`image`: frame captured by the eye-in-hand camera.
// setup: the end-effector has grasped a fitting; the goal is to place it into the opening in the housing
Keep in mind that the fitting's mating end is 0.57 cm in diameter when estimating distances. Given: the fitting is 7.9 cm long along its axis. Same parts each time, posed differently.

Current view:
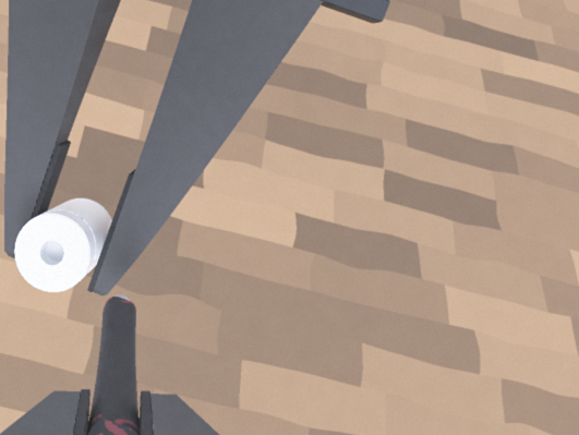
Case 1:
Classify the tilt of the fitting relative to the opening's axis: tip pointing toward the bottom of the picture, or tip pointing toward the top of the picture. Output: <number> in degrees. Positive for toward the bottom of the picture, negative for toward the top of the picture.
+1
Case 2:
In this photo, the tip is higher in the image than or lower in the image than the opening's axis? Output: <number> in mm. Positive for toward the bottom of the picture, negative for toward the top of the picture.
+13
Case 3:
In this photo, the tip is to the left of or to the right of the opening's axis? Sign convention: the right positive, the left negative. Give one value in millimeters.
+18
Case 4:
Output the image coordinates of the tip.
(119, 306)
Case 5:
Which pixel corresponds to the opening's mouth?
(51, 252)
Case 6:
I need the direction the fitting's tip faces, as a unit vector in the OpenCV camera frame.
[-0.05, 0.04, 1.00]

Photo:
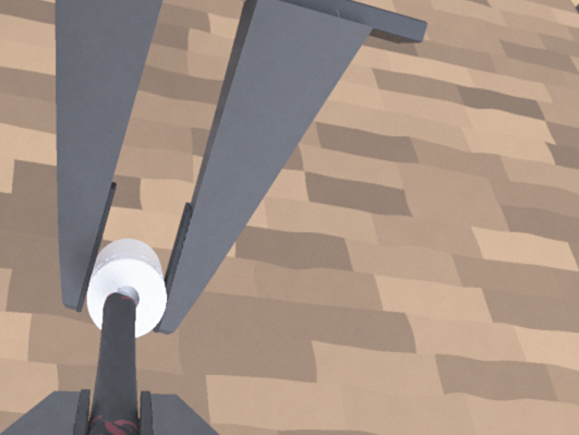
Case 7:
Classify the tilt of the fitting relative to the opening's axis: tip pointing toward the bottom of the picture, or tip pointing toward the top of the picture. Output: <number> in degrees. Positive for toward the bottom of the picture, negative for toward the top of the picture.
-1
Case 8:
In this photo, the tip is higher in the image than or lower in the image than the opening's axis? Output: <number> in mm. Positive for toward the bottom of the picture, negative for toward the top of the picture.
+1
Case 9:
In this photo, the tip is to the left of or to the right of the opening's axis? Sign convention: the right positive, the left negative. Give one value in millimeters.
-2
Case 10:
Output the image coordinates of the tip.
(119, 301)
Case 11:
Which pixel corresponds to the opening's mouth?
(126, 298)
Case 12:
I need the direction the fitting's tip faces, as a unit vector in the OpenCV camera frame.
[-0.05, 0.03, 1.00]
